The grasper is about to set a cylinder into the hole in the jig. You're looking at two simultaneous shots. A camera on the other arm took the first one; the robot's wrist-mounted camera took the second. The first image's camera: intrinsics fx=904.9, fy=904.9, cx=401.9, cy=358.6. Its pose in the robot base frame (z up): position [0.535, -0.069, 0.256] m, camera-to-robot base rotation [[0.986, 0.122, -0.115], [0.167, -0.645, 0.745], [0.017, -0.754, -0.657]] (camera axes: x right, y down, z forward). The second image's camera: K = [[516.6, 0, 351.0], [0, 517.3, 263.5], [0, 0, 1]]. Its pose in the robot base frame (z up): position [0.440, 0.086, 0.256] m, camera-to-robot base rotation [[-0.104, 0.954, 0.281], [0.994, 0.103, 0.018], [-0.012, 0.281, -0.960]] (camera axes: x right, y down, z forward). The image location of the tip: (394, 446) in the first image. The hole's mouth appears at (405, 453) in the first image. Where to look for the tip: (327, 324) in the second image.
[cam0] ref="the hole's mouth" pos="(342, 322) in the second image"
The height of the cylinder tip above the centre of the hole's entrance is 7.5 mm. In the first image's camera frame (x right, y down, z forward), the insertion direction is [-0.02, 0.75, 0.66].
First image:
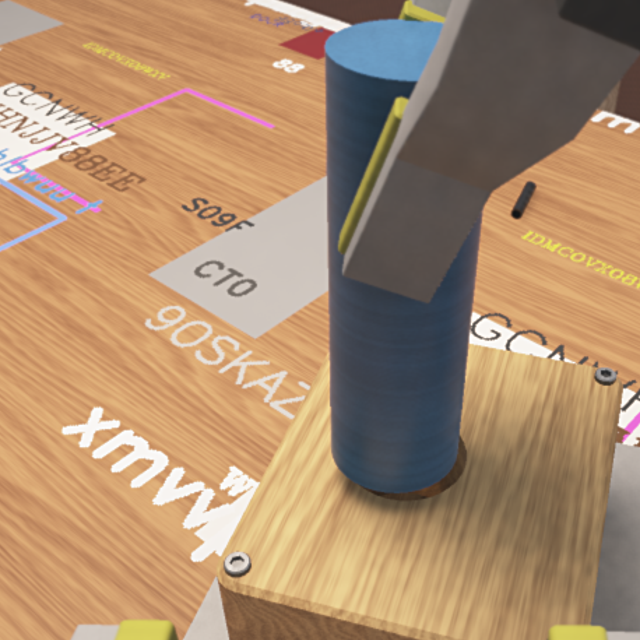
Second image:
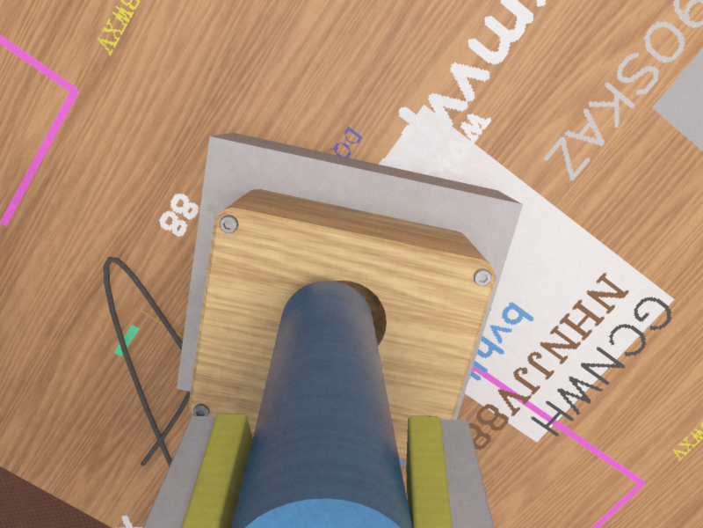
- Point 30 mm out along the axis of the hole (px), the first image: (407, 365)
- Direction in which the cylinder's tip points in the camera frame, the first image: [-0.04, 0.78, 0.62]
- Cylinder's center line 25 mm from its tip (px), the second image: (326, 359)
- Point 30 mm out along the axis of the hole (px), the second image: (339, 361)
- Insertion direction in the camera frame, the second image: [0.01, -0.28, 0.96]
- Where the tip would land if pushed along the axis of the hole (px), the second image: (328, 315)
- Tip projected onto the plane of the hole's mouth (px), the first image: (394, 466)
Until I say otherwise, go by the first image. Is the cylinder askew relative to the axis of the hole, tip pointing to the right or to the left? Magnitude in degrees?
Left, 1°
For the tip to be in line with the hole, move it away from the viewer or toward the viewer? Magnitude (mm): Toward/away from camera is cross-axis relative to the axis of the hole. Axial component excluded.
Away, 5 mm
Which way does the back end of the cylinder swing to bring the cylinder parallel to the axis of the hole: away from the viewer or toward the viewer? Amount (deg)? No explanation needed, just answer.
Toward, 3°
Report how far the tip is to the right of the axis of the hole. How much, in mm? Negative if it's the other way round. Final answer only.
-3
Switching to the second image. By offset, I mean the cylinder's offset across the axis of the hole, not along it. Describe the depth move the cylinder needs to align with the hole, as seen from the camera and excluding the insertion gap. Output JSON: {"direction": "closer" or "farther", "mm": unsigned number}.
{"direction": "farther", "mm": 2}
